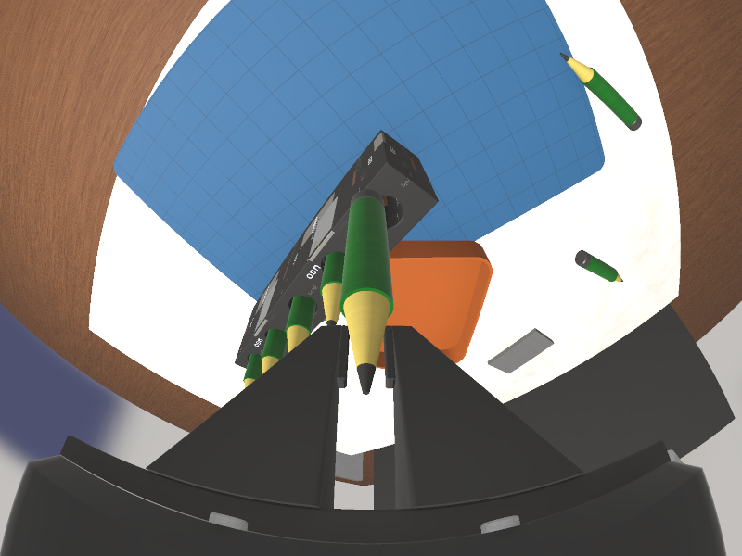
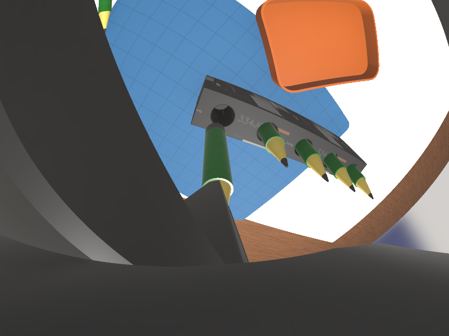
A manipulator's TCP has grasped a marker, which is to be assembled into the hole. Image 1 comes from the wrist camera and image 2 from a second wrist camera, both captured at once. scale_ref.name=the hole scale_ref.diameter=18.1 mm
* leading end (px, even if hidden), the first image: (367, 203)
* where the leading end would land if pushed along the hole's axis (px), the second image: (215, 127)
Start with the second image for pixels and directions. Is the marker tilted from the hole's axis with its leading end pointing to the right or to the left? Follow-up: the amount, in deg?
0°
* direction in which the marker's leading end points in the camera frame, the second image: [-0.04, -0.59, 0.81]
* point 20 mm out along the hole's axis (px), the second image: (224, 126)
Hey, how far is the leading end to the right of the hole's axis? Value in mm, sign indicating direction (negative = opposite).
-6.7
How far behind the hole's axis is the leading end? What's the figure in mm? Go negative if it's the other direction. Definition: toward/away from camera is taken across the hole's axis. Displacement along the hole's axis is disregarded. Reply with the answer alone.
+9.7
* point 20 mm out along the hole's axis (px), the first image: (386, 235)
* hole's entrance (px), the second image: (222, 115)
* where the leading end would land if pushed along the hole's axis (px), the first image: (367, 197)
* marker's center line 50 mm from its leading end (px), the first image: (366, 274)
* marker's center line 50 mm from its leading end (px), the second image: (216, 171)
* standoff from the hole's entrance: 6.6 mm
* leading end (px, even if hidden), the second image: (215, 131)
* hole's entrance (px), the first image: (384, 213)
